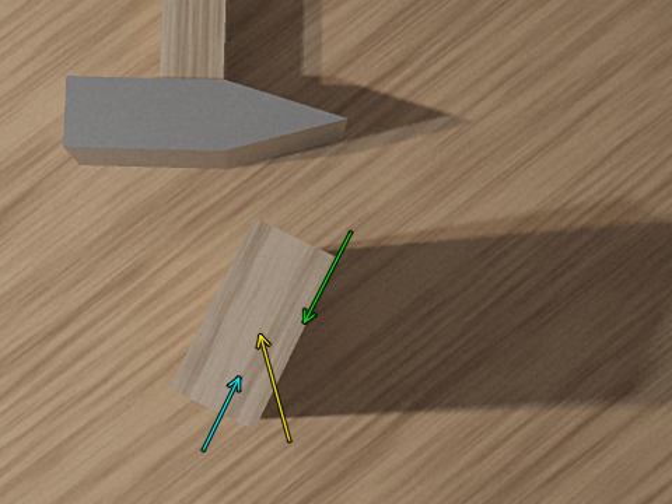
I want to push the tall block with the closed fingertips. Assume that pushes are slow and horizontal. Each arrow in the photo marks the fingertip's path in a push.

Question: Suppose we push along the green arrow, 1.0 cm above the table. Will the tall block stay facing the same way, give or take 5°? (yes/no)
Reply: no
